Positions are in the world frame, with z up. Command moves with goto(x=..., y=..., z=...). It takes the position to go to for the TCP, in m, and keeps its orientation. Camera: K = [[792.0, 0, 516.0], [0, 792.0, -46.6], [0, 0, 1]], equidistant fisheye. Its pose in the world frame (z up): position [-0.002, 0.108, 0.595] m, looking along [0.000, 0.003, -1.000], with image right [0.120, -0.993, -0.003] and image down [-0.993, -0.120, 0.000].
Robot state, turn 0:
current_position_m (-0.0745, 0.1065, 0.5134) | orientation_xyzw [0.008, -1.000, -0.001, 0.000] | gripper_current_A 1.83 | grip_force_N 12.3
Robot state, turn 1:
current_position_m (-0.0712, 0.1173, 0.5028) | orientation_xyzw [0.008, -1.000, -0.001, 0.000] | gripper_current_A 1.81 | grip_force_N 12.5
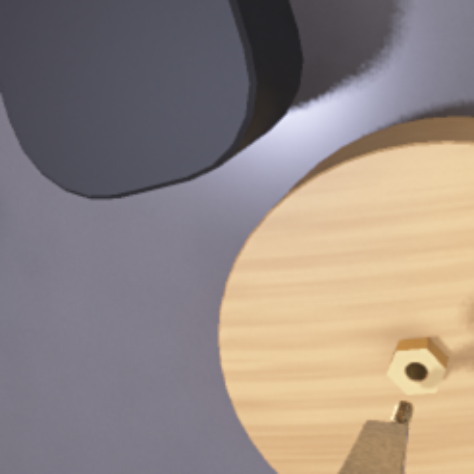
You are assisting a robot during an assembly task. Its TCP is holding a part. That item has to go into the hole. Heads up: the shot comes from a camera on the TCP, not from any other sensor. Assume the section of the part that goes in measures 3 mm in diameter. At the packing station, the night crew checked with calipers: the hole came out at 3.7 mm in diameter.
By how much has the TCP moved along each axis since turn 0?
(0.0033, 0.0108, -0.0106)

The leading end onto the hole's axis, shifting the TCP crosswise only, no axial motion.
goto(x=-0.0685, y=0.1166, z=0.5028)

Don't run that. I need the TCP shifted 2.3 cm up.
goto(x=-0.0712, y=0.1173, z=0.5258)

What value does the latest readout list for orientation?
[0.008, -1.000, -0.001, 0.000]
